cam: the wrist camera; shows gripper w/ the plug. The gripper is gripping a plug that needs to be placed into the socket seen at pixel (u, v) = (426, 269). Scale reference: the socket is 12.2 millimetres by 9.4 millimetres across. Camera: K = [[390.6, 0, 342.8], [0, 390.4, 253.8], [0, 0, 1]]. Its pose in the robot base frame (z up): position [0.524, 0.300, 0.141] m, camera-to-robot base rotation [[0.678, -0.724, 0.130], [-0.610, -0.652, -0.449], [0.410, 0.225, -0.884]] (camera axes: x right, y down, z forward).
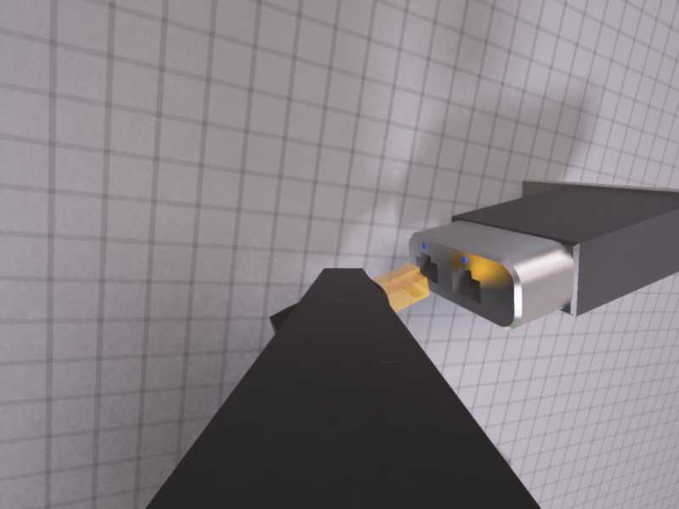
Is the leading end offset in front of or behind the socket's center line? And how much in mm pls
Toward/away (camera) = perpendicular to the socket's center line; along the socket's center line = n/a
in front, 7.1 mm

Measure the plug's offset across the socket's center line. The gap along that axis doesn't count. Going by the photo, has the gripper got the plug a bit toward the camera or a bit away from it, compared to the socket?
A bit toward the camera, 7.1 mm.

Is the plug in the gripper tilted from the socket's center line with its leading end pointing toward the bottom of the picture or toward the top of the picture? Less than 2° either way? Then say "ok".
up

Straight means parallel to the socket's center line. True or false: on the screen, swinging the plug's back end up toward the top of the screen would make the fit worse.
False

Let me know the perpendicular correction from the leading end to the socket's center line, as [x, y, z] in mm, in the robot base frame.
[-0.6, -0.9, -7.3]

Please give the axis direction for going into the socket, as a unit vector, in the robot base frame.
[0.84, -0.55, 0.00]

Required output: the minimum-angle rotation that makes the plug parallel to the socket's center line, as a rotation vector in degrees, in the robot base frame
[1, 1, -8]

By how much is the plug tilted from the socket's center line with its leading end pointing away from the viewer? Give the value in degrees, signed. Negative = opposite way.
-4

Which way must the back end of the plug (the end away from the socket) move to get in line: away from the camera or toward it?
Toward it

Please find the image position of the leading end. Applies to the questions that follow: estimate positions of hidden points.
x=417, y=279

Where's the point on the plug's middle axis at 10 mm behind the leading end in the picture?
x=391, y=292

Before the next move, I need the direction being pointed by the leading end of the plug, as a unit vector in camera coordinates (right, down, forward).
[0.88, -0.37, 0.29]

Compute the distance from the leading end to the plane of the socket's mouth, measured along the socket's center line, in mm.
8.6 mm

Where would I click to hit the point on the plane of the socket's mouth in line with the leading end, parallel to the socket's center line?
x=439, y=272
